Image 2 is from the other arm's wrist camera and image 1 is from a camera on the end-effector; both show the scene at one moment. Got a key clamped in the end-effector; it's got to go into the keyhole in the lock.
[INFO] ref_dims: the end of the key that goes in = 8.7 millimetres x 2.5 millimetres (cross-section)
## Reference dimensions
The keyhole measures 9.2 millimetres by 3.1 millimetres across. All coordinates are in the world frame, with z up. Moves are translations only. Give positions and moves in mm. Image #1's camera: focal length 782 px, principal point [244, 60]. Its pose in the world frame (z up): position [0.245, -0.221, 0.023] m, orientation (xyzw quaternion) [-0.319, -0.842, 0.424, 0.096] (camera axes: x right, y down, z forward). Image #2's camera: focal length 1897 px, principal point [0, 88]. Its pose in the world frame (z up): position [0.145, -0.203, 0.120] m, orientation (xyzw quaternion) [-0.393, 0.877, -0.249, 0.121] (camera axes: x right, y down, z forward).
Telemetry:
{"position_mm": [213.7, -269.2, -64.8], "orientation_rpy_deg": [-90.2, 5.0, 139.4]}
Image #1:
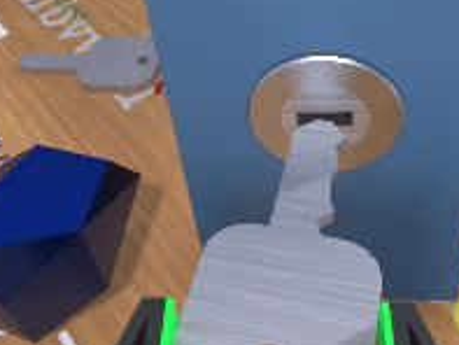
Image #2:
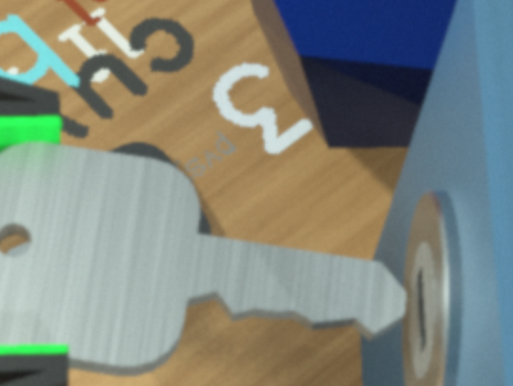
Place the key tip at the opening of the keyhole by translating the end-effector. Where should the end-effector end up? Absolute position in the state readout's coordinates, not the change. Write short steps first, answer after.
Now at [213.7, -269.2, -64.8]
Move by [-1.4, -1.4, -0.3]
x: 213.7 - 1.4 = 212.3
y: -269.2 - 1.4 = -270.6
z: -64.8 - 0.3 = -65.1
Answer: [212.3, -270.6, -65.1]
